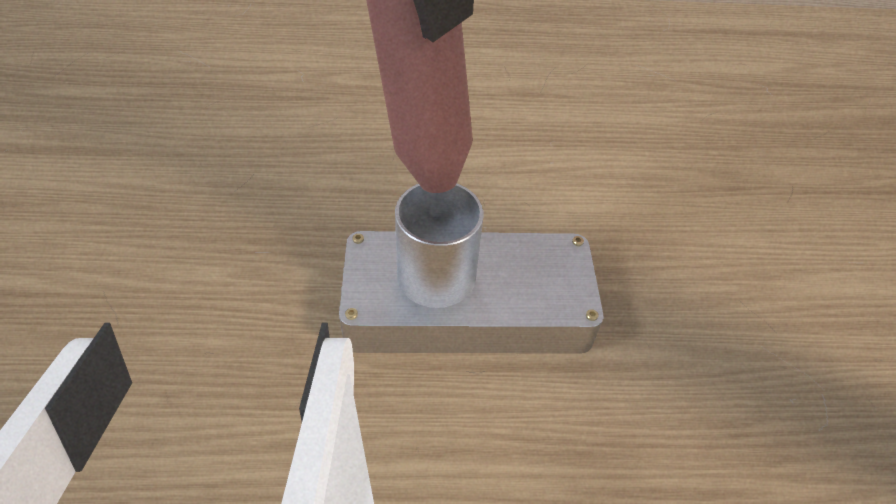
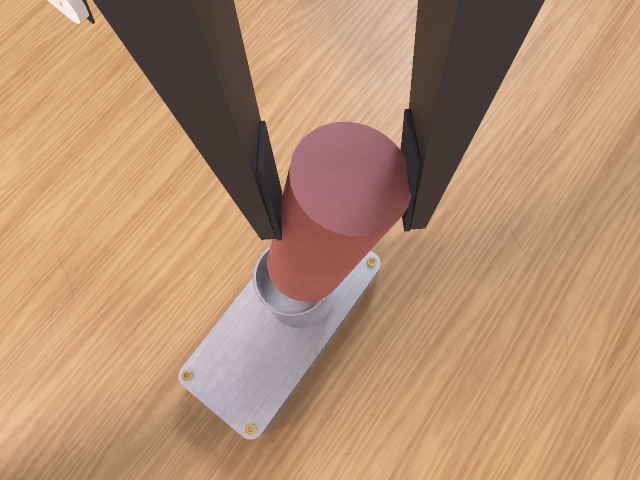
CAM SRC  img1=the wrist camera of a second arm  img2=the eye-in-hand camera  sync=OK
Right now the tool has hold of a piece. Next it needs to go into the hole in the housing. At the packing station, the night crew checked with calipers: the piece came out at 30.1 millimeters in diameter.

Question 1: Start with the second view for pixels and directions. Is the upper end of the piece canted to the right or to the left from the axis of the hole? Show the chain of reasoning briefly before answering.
Tip at x=299, y=275
50 mm back along its center line: x=320, y=237
If it were straight, that would be at x=285, y=238
The difference has a component of 34.1 px to the right
At about 3.07 px/mm, that's 34.1 / 3.07 = 11.1 mm
Its upper end leans asin(11.1 / 50) = 13° that way, so its tip points to the left
So: right
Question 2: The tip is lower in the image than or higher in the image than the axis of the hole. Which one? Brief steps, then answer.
Tip at x=299, y=275, hole at x=292, y=275
Gap along the axis ≈ 11.2 mm
Pushed straight in, it lands at x=302, y=281
Its miss has a component of 6.0 px toward the bottom of the picture
Scale that way ≈ 2.17 px/mm
Offset = 6.0 / 2.17 = 2.8 mm
So: lower
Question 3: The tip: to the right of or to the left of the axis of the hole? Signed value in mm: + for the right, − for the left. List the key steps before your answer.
Tip at x=299, y=275, hole at x=292, y=275
Gap along the axis ≈ 11.2 mm
Pushed straight in, it lands at x=302, y=281
Its miss has a component of 10.1 px to the right
Scale that way ≈ 2.21 px/mm
Offset = 10.1 / 2.21 = 4.6 mm
So: 4.6
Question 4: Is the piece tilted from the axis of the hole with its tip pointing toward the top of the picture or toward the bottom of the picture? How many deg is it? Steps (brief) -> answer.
Tip at x=299, y=275
50 mm back along its center line: x=320, y=237
If it were straight, that would be at x=285, y=238
The difference has a component of 1.9 px toward the top of the picture
At about 2.92 px/mm, that's 1.9 / 2.92 = 0.7 mm
Its upper end leans asin(0.7 / 50) = 1° that way, so its tip points toward the bottom of the picture
So: down, 1 degree
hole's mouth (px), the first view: x=439, y=210
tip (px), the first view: x=438, y=182
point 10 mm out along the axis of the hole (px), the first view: x=440, y=193
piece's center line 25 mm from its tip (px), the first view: x=431, y=127
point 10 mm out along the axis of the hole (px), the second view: x=289, y=269
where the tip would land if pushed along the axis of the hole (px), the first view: x=438, y=201
